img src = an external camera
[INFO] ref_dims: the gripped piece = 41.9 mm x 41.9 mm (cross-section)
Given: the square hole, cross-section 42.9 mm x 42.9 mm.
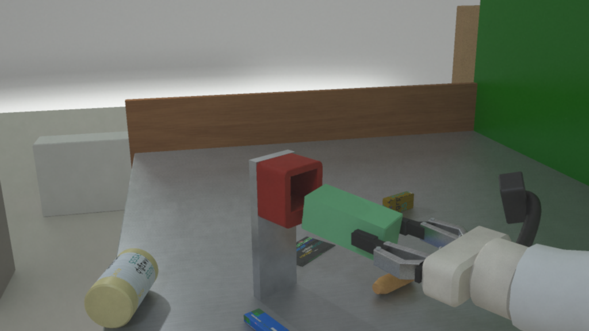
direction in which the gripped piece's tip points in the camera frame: [-0.81, -0.31, 0.50]
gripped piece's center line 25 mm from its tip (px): (331, 213)
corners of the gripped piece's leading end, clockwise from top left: (304, 196), (324, 184), (320, 214), (301, 226)
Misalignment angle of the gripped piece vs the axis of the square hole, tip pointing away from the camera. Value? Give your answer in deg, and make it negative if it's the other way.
-15
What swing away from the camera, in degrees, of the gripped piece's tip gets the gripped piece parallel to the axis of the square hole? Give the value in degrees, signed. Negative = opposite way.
+15
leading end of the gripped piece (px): (312, 205)
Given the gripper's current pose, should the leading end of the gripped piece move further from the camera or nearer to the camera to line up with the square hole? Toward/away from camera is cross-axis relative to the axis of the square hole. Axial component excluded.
nearer
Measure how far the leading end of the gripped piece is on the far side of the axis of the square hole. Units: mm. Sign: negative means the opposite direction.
+8.1
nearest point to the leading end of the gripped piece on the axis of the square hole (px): (312, 193)
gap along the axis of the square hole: 12.2 mm
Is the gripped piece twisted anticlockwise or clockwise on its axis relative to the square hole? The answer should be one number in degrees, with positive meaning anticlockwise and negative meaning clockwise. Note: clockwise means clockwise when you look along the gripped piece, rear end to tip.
+2
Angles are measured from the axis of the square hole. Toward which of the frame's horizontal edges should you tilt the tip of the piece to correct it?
Toward the bottom edge
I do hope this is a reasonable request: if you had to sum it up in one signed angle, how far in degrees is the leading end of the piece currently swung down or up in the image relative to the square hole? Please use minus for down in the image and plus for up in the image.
+2°
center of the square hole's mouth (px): (304, 190)
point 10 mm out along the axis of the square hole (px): (310, 192)
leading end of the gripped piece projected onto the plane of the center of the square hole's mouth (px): (305, 202)
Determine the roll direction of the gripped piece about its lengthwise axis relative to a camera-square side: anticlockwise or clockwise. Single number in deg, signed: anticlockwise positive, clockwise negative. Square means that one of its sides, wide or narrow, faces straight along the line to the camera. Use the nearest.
+33
